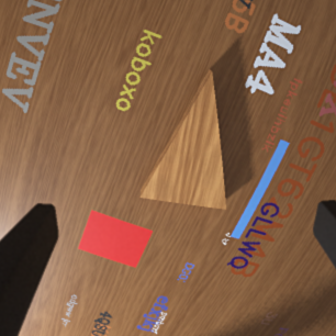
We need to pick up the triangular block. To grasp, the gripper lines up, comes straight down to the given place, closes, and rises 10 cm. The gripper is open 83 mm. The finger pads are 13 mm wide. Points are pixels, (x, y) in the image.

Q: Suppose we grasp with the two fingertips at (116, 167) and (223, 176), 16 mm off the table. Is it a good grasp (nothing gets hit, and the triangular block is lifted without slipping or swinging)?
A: No
